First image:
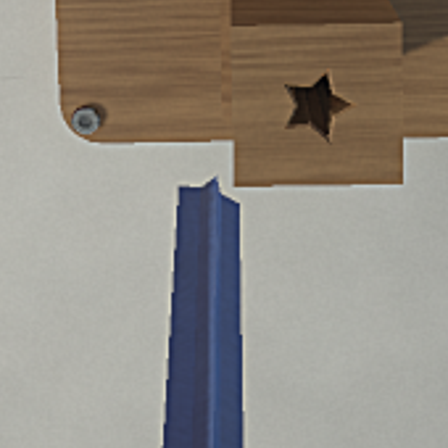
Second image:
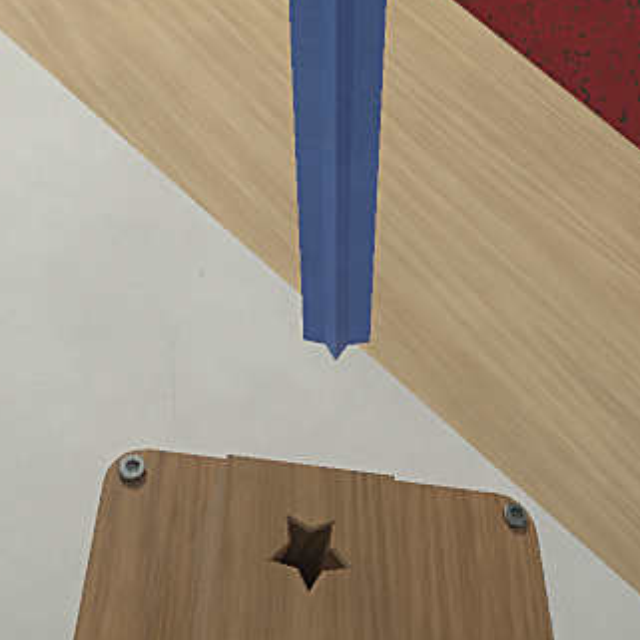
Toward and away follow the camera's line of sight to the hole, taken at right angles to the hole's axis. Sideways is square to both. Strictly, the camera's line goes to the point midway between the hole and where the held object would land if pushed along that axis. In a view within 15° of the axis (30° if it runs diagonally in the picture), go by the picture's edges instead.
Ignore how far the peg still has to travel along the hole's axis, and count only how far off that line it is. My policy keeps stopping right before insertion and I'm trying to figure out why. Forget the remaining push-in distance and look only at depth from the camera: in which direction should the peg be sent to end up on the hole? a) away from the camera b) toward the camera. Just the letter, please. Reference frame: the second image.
b

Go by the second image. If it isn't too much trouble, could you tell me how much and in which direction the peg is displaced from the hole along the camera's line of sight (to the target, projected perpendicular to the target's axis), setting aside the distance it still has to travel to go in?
13 mm away from the camera

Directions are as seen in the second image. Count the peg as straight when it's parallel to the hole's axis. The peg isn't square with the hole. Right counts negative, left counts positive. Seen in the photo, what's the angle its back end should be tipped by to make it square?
-14°

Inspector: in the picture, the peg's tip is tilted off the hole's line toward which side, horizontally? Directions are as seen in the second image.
Right

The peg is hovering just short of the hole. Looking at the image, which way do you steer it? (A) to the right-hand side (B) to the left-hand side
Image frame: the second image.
A

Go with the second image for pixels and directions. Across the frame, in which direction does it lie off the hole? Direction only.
left

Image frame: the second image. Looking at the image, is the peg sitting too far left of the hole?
Yes
